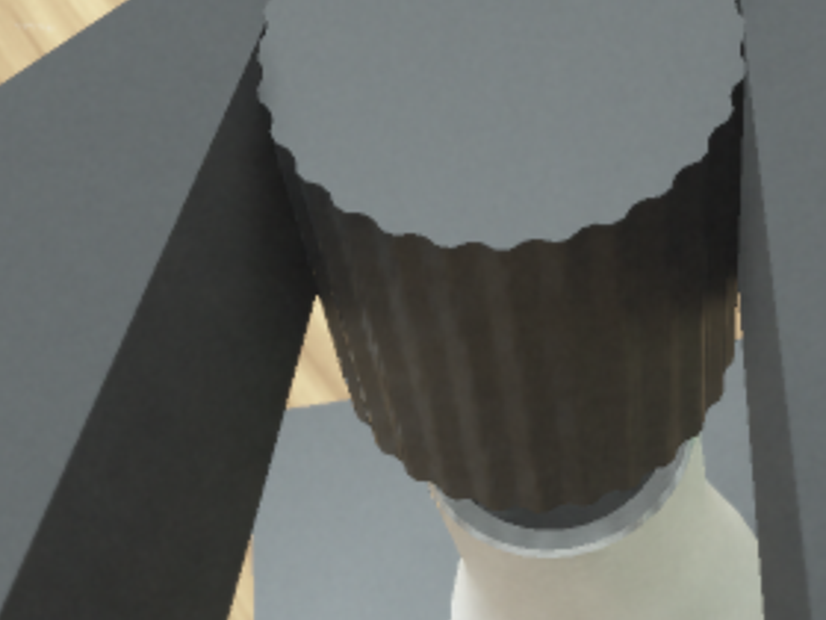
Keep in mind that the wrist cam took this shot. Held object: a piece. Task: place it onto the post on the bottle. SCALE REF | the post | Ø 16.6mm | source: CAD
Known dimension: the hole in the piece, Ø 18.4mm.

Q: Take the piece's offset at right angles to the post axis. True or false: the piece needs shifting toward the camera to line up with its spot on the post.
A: True
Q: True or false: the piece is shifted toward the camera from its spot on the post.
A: False
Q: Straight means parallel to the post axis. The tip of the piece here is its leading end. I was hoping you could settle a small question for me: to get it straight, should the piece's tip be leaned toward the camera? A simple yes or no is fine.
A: No
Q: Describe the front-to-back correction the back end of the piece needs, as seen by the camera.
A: Leaning toward the camera
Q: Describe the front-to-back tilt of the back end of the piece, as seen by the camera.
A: Leaning away from the camera
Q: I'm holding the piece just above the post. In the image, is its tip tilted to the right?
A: No
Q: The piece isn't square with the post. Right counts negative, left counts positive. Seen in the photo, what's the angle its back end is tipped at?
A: -4°
